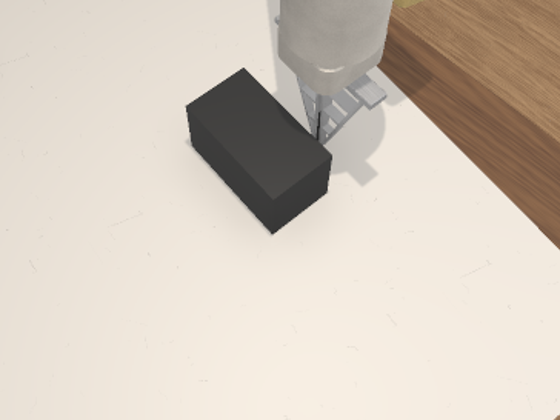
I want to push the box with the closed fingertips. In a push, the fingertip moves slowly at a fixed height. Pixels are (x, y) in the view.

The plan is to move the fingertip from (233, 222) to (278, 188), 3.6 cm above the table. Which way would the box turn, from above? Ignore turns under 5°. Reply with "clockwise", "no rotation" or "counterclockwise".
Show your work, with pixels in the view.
In the view, it goes mostly right.
The center of mass is at (257, 150). Projected to the push's height, it's at (257, 143).
The push's line passes below the center of mass.
Pushing right, below the center of mass, turns it counterclockwise.
Answer: counterclockwise
